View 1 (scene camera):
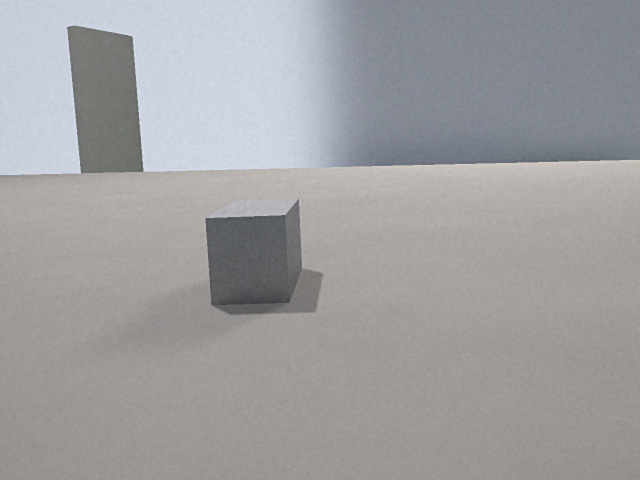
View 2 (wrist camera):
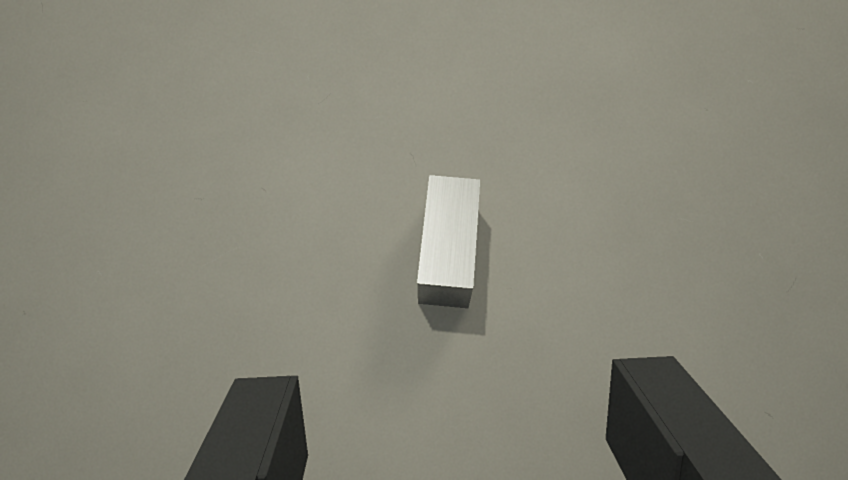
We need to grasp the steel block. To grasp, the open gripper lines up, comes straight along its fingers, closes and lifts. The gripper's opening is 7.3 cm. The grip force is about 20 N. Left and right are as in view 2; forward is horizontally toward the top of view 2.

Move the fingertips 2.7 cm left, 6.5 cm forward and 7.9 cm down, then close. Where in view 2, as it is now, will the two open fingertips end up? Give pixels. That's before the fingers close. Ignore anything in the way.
[291, 281] and [465, 273]

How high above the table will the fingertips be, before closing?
1.5 cm

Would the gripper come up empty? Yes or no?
Yes
